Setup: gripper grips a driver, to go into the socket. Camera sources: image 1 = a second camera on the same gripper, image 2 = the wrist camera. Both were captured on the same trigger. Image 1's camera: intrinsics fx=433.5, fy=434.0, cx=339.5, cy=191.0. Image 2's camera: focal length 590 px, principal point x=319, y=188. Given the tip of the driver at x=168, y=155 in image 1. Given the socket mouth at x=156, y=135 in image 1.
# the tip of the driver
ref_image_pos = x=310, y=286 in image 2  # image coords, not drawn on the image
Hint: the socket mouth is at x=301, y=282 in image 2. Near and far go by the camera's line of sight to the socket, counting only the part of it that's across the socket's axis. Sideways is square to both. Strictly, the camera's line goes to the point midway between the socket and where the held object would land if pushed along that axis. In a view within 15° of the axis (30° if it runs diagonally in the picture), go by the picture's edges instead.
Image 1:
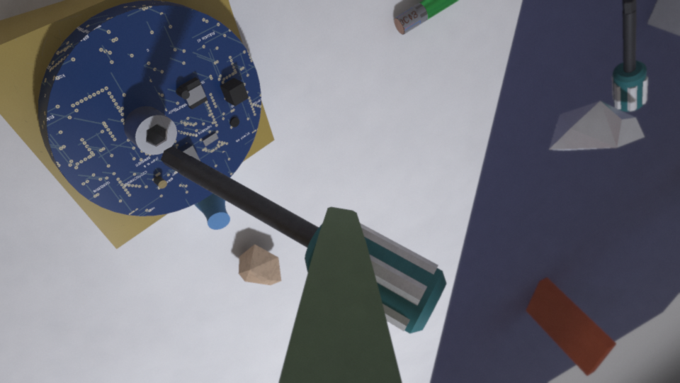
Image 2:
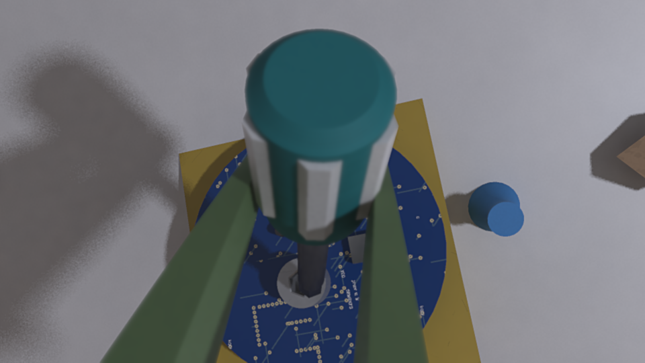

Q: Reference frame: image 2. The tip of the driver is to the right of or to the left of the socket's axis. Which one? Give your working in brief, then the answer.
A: Tip at x=310, y=286, socket at x=301, y=282
Gap along the axis ≈ 8.9 mm
Pushed straight in, it lands at x=315, y=285
Its miss has a component of 14.4 px to the right
Scale that way ≈ 2.81 px/mm
Offset = 14.4 / 2.81 = 5.1 mm
Final answer: Right

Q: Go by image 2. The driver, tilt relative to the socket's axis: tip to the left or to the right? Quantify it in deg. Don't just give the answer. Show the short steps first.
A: Tip at x=310, y=286
50 mm back along its center line: x=313, y=235
If it were straight, that would be at x=273, y=288
The difference has a component of 37.4 px to the right
At about 3.84 px/mm, that's 37.4 / 3.84 = 9.7 mm
Its tail end leans asin(9.7 / 50) = 11° that way, so its tip points to the left
Final answer: Left, 11°

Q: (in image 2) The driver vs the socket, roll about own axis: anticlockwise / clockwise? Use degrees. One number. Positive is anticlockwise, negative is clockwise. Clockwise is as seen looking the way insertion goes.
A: -17

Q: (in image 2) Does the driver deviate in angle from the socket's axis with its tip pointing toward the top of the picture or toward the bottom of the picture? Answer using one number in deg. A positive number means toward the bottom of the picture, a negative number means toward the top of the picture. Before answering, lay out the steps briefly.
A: Tip at x=310, y=286
50 mm back along its center line: x=313, y=235
If it were straight, that would be at x=273, y=288
The difference has a component of 53.1 px toward the top of the picture
At about 3.96 px/mm, that's 53.1 / 3.96 = 13.4 mm
Its tail end leans asin(13.4 / 50) = 16° that way, so its tip points toward the bottom of the picture
Final answer: 16

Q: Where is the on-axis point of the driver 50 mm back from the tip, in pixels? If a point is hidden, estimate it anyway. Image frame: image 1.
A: x=266, y=211

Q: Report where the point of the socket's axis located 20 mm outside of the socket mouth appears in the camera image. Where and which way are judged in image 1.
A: x=180, y=154

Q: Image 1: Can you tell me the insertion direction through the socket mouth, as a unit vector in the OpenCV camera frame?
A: [-0.70, -0.44, 0.57]

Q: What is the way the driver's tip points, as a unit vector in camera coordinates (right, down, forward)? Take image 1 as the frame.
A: [-0.85, -0.45, 0.27]

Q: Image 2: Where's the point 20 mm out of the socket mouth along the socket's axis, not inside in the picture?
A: x=288, y=283

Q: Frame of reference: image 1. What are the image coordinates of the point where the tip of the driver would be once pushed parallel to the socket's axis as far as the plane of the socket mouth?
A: x=158, y=146

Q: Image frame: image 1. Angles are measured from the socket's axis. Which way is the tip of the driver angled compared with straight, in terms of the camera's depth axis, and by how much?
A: Toward the camera, 18°

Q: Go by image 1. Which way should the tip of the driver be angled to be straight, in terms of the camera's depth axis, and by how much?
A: Away from the camera, 18°
